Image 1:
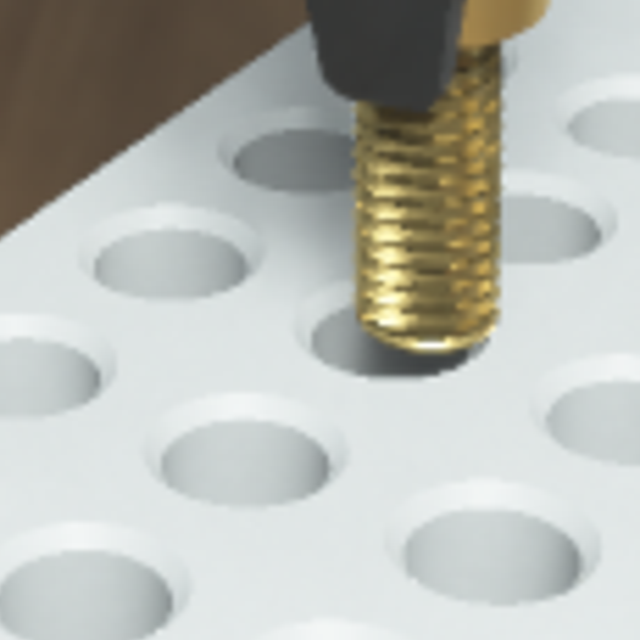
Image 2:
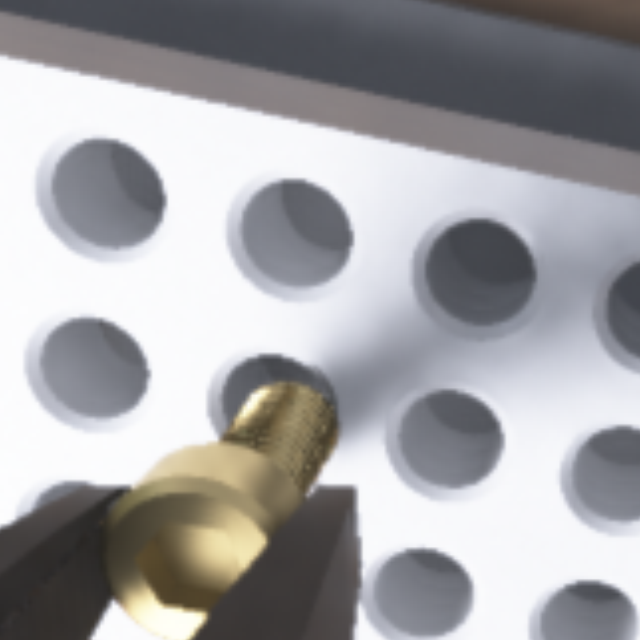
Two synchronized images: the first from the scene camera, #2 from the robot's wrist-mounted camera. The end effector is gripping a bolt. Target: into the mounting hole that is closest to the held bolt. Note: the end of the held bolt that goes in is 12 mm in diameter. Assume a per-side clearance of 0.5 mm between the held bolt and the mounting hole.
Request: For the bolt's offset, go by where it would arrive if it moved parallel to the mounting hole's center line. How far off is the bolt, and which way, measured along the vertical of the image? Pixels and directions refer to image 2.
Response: 2 mm toward the bottom
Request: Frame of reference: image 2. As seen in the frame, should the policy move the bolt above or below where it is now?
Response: Above
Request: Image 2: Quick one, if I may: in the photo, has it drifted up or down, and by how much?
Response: Down, 2 mm
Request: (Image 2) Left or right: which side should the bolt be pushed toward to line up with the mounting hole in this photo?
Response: left
